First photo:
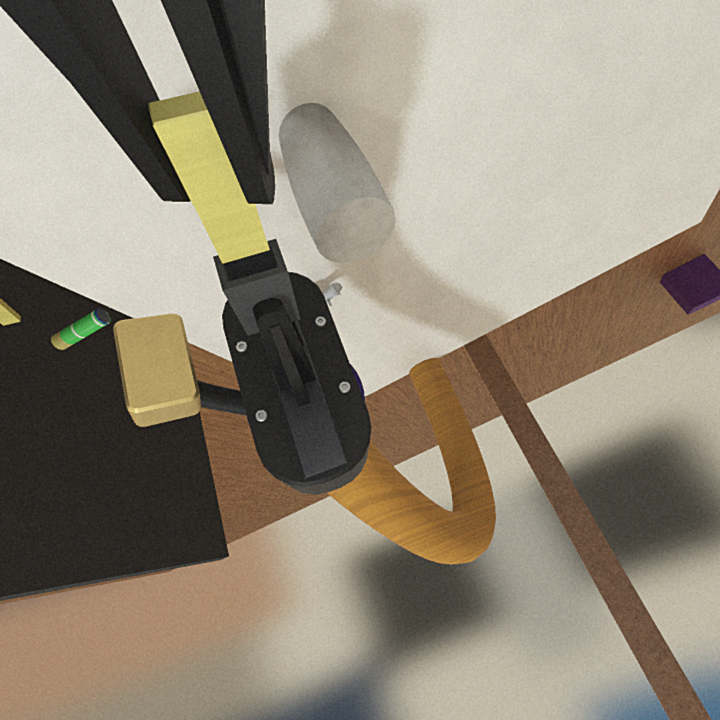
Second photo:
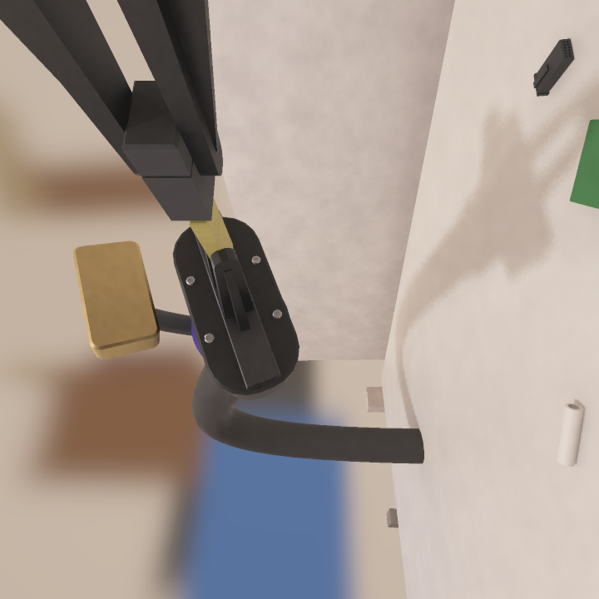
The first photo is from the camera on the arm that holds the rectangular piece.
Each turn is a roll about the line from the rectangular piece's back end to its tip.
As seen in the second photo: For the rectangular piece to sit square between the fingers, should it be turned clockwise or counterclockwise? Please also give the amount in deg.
counterclockwise, 21°
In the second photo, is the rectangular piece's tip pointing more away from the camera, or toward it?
toward
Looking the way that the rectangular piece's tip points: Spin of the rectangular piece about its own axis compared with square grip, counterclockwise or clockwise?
counterclockwise
